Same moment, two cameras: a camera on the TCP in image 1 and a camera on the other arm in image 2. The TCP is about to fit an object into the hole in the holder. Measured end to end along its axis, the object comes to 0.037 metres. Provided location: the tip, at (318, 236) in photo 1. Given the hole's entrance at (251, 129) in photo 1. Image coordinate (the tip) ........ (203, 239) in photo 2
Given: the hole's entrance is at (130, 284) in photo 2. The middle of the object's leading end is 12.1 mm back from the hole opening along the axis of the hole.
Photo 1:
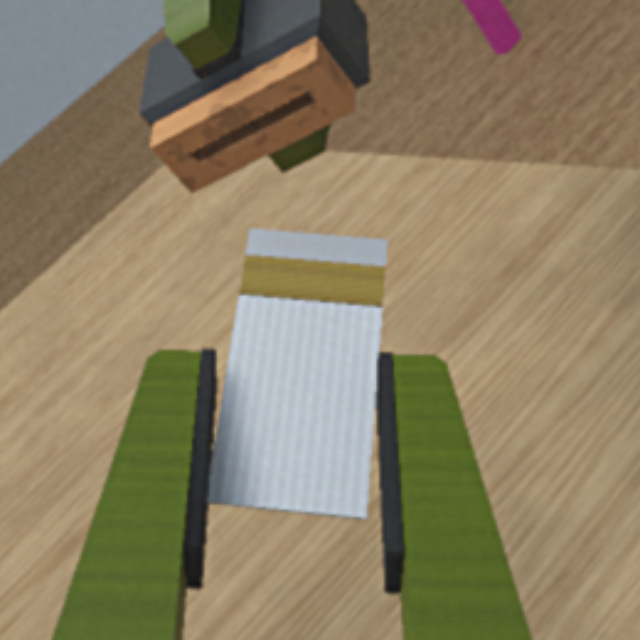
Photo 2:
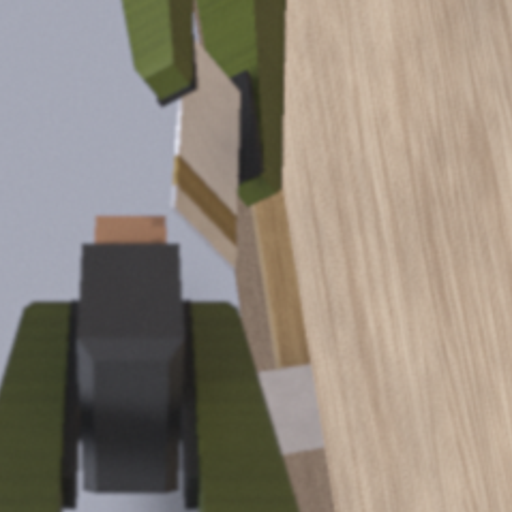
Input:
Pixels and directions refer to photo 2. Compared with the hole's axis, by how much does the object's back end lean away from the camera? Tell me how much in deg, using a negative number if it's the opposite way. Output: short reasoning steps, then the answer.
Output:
Tip at (203, 239)
30 mm back along its center line: (211, 90)
If it were straight, that would be at (194, 113)
The difference has a component of 23.9 px closer to the camera
At about 4.89 px/mm, that's 23.9 / 4.89 = 4.9 mm
Its back end leans asin(4.9 / 30) = 9° that way, so its tip points farther from the camera
Final answer: -9

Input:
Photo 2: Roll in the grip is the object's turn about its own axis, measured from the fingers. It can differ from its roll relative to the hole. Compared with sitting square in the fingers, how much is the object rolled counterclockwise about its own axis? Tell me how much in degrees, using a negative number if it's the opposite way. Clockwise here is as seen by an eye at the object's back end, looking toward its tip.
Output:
0

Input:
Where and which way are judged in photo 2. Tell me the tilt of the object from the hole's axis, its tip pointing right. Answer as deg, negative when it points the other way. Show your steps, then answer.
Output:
Tip at (203, 239)
30 mm back along its center line: (211, 90)
If it were straight, that would be at (194, 113)
The difference has a component of 16.5 px right
At about 6.16 px/mm, that's 16.5 / 6.16 = 2.7 mm
Its back end leans asin(2.7 / 30) = 5° that way, so its tip points left
Final answer: -5

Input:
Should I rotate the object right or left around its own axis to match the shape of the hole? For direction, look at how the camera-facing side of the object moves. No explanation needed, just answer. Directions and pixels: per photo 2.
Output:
Right

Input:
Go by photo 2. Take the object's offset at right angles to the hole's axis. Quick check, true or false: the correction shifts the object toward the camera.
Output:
True

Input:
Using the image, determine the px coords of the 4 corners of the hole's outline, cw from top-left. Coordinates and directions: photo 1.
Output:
(190, 154), (307, 93), (315, 103), (198, 163)

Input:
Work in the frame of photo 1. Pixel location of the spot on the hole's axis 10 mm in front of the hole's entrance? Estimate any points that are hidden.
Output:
(248, 179)

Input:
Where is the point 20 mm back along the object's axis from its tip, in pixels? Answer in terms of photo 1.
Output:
(301, 374)

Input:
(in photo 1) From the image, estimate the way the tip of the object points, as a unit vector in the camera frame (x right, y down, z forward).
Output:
[0.12, -0.71, 0.70]

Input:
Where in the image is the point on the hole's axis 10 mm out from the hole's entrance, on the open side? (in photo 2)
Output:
(130, 233)

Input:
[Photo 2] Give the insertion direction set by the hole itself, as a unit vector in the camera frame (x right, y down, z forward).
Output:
[0.00, 0.58, -0.82]

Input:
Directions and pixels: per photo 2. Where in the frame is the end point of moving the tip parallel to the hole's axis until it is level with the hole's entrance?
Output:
(208, 301)

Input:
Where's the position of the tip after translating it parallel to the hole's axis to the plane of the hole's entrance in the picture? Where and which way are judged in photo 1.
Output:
(318, 173)
